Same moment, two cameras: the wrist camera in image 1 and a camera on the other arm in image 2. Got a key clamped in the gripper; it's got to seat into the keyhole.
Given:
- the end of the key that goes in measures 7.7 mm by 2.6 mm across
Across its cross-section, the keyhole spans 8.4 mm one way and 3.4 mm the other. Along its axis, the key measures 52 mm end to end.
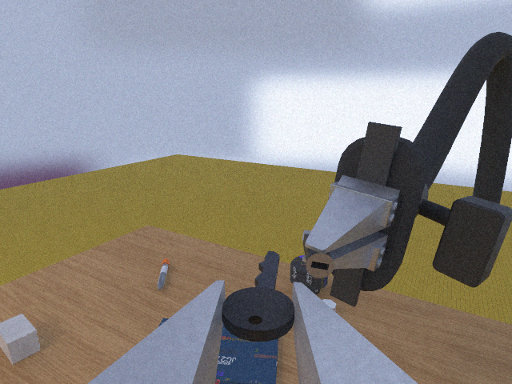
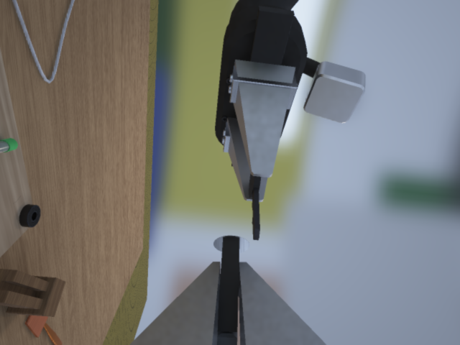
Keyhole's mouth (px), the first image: [320, 265]
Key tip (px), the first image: [271, 253]
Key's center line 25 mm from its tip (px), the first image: [264, 284]
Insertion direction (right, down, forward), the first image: [0.06, -0.27, 0.96]
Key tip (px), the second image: [256, 238]
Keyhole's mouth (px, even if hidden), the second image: [231, 245]
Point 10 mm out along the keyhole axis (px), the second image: [232, 222]
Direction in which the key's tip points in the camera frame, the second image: [-0.05, 0.68, -0.73]
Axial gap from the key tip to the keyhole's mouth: 17.8 mm
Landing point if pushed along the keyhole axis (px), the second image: [256, 274]
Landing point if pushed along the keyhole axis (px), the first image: [271, 237]

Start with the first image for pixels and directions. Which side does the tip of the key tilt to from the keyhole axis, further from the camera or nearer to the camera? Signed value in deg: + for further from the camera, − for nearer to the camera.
1

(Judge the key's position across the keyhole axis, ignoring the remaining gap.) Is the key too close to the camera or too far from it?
Too close

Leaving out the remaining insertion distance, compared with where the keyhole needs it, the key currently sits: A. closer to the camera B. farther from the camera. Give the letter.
A

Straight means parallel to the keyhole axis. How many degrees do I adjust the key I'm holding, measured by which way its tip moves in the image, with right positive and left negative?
-4°

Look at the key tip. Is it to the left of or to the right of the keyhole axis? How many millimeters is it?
Left, 21.4 mm

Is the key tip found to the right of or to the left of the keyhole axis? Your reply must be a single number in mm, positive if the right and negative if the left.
-21.4

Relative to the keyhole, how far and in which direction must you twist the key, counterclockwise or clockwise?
Twist it 8° clockwise.

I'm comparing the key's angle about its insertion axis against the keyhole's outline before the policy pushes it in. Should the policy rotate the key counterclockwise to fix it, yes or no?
No.

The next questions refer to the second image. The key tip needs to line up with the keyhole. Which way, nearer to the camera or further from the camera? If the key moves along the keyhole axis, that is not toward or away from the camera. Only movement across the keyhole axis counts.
Nearer

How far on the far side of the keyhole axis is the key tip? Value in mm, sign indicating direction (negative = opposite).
25.8
